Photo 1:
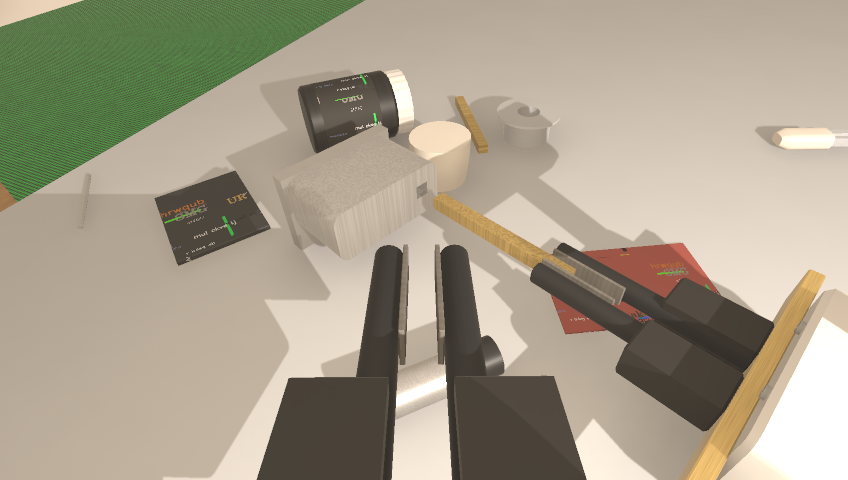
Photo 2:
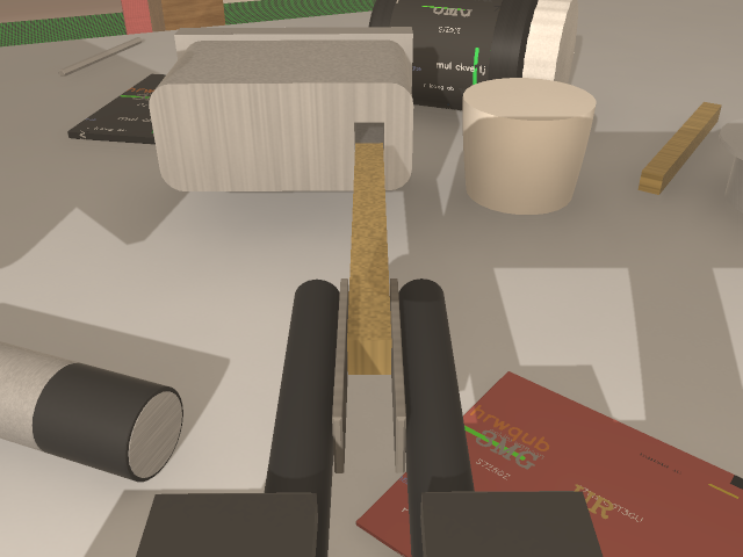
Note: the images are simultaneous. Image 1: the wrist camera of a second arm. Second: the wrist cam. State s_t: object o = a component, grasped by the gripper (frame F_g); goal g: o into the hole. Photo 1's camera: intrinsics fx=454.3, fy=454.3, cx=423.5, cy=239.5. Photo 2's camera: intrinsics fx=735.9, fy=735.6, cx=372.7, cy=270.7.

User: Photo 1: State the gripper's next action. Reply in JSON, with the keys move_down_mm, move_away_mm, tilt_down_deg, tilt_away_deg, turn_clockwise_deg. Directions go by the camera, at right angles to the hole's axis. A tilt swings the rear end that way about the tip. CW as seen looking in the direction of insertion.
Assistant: {"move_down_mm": -0.2, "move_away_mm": -0.2, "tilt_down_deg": 0, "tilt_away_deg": 0, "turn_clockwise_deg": 0}
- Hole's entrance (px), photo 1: (422, 190)
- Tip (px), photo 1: (438, 200)
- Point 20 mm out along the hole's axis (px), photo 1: (447, 205)
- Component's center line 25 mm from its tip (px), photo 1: (472, 220)
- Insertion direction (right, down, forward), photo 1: [-0.69, -0.47, 0.55]
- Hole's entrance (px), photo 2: (369, 136)
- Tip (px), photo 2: (369, 156)
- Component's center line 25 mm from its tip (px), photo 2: (369, 198)
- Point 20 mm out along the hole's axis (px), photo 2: (369, 166)
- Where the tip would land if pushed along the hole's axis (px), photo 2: (369, 137)
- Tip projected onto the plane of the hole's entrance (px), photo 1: (422, 190)
